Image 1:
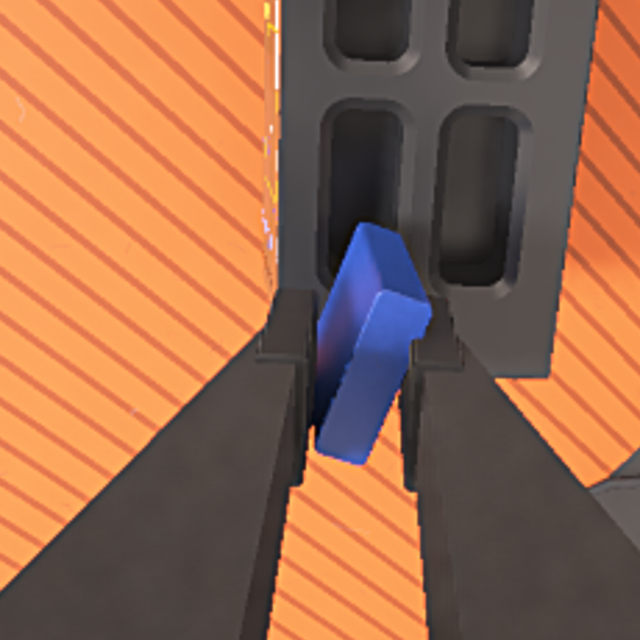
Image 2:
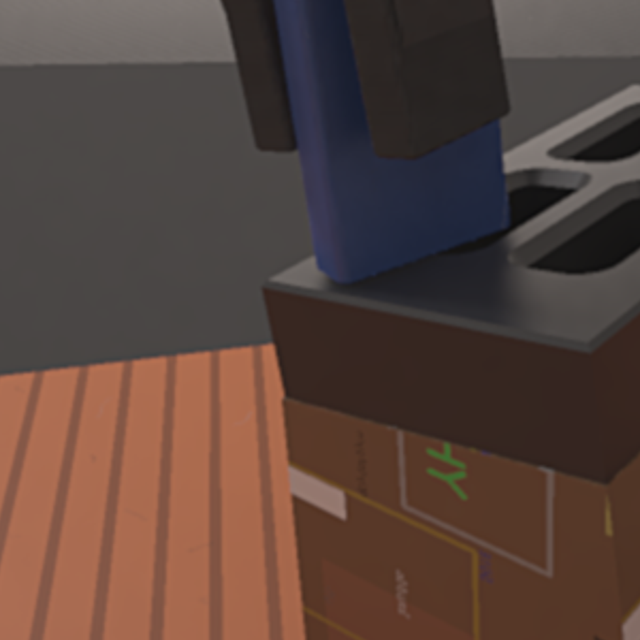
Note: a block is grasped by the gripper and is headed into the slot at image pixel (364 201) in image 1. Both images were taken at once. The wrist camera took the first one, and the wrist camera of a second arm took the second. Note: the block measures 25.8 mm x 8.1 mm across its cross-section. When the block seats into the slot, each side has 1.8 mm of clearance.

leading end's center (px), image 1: (354, 295)
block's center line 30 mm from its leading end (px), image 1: (368, 364)
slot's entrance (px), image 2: (496, 207)
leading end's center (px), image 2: (416, 246)
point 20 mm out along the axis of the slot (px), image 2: (477, 68)
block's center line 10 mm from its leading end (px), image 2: (406, 174)
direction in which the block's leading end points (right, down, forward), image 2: [0.08, 0.93, 0.36]
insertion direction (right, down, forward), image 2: [0.12, 0.94, 0.33]
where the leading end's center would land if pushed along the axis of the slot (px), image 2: (416, 249)
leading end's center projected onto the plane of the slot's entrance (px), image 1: (354, 294)
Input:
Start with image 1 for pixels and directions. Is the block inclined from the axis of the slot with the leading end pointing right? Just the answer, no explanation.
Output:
no
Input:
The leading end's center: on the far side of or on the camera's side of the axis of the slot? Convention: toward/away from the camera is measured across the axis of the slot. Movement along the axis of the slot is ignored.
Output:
far side
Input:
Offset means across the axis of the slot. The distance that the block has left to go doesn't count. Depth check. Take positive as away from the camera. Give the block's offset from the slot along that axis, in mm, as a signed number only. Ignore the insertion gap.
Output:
+16.1
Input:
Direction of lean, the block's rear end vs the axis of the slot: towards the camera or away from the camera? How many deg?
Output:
away, 0.5 degrees
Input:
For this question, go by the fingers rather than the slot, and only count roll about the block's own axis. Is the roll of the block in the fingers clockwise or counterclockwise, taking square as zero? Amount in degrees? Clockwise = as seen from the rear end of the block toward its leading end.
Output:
clockwise, 19.0 degrees
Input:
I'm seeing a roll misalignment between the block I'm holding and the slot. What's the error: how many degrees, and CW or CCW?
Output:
19.0° CW
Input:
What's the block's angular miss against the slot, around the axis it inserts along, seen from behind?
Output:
19.0 degrees clockwise
